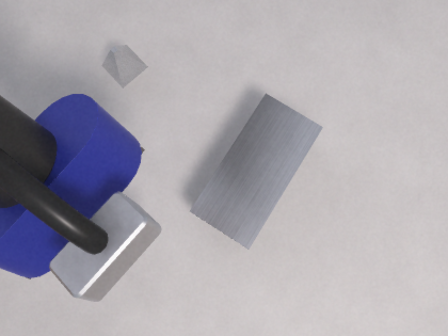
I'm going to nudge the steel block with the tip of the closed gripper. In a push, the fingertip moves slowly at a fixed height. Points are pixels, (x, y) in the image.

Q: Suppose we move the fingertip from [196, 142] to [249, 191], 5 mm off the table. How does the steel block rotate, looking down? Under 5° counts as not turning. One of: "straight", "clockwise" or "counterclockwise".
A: counterclockwise
